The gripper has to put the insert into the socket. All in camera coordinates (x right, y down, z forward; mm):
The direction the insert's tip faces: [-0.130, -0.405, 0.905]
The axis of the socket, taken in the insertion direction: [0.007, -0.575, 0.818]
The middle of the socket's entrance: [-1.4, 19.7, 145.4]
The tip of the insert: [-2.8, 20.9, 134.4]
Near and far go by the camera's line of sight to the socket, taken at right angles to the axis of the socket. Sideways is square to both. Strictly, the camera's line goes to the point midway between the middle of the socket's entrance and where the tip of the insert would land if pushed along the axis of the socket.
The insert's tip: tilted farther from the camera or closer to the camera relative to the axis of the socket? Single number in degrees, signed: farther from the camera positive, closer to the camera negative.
11

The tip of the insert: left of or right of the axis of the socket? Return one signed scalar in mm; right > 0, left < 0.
-1.5

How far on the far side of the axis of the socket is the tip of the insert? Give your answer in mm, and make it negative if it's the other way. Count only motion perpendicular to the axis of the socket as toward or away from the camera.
-5.3

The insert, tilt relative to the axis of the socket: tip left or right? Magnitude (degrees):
left, 8 degrees
